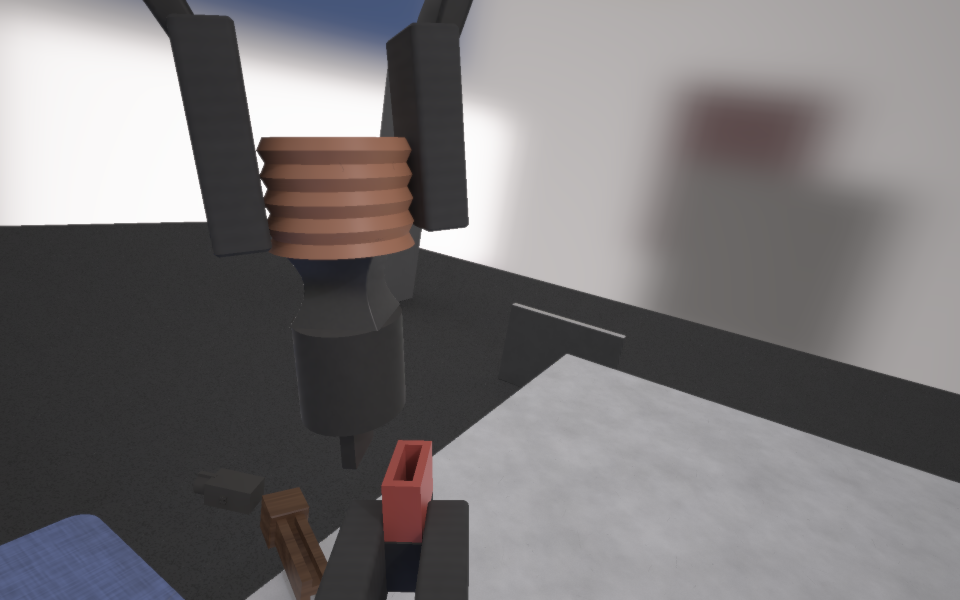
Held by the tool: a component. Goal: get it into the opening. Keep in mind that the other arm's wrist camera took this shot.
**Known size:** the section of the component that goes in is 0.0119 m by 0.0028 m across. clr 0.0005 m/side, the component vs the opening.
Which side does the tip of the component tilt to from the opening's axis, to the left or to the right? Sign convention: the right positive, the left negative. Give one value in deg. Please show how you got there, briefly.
Tip at (358, 452)
50 mm back along its center line: (340, 206)
If it were straight, that would be at (343, 205)
The difference has a component of 2.5 px to the left
At about 5.75 px/mm, that's 2.5 / 5.75 = 0.4 mm
Its back end leans asin(0.4 / 50) = 0° that way
So: 0

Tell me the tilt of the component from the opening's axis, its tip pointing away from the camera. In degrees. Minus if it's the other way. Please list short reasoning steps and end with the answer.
If it were straight, the component would be seen about 60° from end-on
It's seen about 58° from end-on
Its back end leans 60 - 58 = 2° nearer to the camera, so its tip points further from the camera
So: +2

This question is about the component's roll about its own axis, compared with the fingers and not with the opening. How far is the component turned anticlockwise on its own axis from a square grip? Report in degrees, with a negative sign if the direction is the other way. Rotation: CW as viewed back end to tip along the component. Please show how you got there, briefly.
Across its tip, its midline runs from (352, 452) to (365, 452)
Square in the fingers, that would run from (352, 454) to (365, 451)
So it's rolled about 29° clockwise
So: -29

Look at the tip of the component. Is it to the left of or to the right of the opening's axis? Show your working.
Tip at (358, 452), opening at (408, 461)
Gap along the axis ≈ 0.3 mm
Pushed straight in, it lands at (358, 454)
Its miss has a component of 49.3 px to the left
Scale that way ≈ 5.05 px/mm
Offset = 49.3 / 5.05 = 9.8 mm
So: left

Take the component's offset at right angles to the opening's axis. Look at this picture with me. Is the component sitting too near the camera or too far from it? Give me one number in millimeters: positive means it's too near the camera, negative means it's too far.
-4.8 mm

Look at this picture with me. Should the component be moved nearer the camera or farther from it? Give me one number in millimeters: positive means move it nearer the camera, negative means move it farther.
+4.8 mm
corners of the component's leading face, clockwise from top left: (360, 437), (372, 438), (356, 469), (343, 468)
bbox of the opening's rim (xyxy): [392, 444, 422, 480]
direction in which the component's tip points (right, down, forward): [0.00, 0.96, 0.28]
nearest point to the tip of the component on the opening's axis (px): (408, 460)
